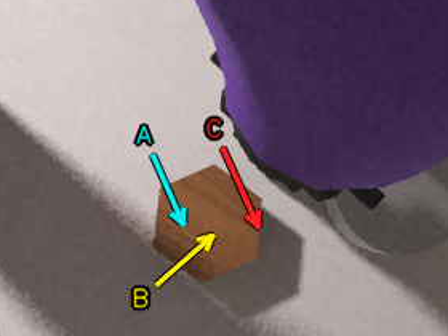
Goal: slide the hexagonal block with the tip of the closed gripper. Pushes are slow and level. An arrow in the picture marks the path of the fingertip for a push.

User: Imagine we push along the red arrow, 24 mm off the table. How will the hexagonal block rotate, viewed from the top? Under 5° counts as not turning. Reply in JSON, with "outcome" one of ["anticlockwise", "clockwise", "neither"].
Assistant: {"outcome": "clockwise"}

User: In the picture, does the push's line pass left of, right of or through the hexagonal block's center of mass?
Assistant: Right of it

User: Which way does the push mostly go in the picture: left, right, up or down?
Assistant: down

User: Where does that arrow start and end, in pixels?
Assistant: From [223, 148] to [257, 225]
